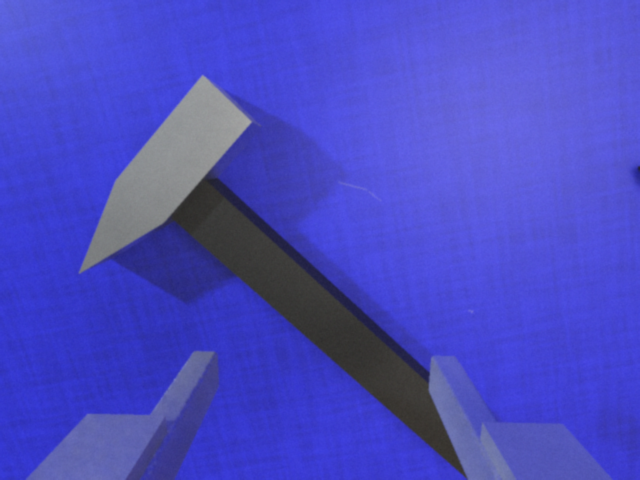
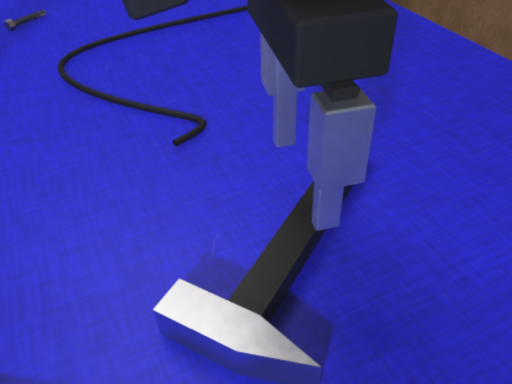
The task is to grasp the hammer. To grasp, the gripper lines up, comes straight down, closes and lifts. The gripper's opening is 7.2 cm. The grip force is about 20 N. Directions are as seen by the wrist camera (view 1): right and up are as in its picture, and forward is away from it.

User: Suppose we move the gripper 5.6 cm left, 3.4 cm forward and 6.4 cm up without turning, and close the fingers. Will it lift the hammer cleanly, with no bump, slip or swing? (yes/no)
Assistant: yes

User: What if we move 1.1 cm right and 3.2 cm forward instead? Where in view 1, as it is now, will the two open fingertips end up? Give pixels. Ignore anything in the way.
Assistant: (263, 343) and (432, 346)

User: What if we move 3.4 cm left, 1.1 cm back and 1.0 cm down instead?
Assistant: (103, 412) and (330, 417)
